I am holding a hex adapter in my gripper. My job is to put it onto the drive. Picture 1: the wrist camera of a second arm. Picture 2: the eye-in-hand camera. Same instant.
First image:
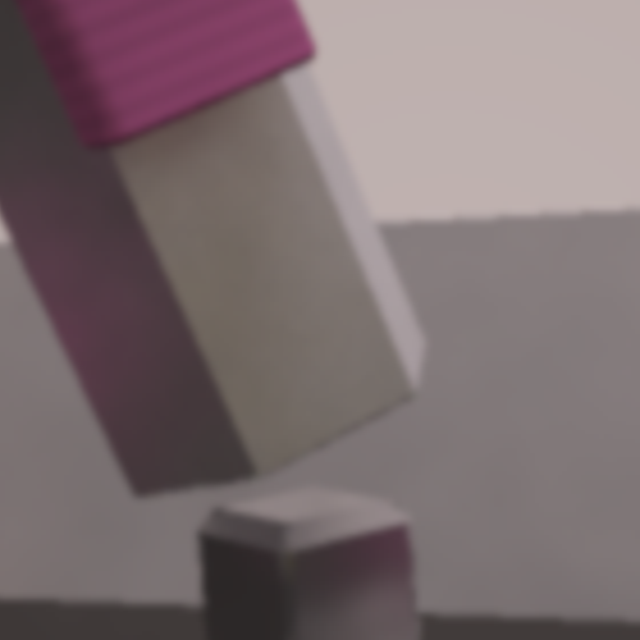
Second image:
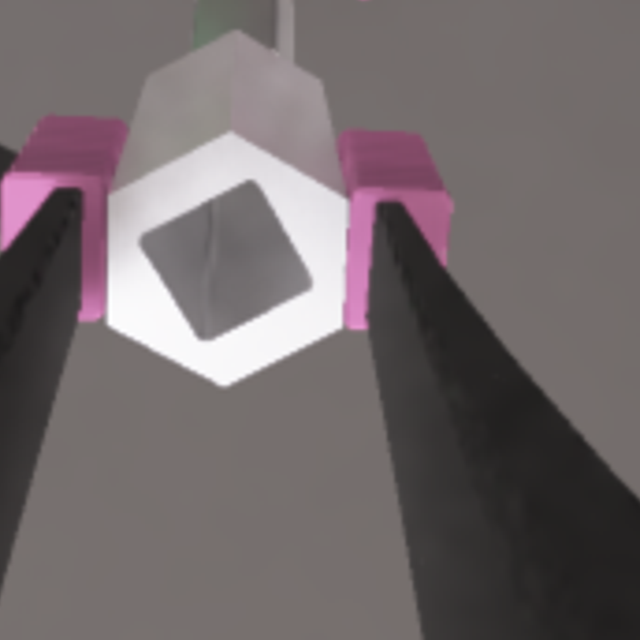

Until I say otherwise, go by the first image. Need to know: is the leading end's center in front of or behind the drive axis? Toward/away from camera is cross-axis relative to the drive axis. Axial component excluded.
in front
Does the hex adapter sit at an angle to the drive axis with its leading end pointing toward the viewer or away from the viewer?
away
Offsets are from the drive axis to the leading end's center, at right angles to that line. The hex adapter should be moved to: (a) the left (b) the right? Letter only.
b
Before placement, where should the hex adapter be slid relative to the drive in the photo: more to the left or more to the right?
It should be slid more to the right.
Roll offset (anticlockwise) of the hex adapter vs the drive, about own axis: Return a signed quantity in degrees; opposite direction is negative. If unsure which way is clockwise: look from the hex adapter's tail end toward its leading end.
14.8
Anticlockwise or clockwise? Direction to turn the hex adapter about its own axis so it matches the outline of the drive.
clockwise
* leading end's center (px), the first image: (286, 420)
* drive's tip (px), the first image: (301, 503)
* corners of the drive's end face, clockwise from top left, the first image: (209, 508), (315, 484), (394, 499), (285, 525)
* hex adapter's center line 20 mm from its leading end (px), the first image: (180, 184)
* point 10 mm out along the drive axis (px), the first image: (291, 379)
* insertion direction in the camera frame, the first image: [0.07, 0.99, 0.12]
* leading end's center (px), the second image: (234, 125)
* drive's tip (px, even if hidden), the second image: (242, 102)
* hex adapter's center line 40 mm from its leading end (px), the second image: (228, 240)
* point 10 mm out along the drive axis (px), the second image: (241, 146)
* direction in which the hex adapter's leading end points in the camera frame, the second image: [-0.07, -0.28, 0.96]
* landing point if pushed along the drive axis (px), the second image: (235, 95)
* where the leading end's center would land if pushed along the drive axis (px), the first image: (293, 508)
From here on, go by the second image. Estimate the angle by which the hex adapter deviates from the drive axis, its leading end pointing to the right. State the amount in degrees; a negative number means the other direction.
0.0
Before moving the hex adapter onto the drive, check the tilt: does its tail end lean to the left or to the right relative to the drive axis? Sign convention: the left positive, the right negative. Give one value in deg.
0.0
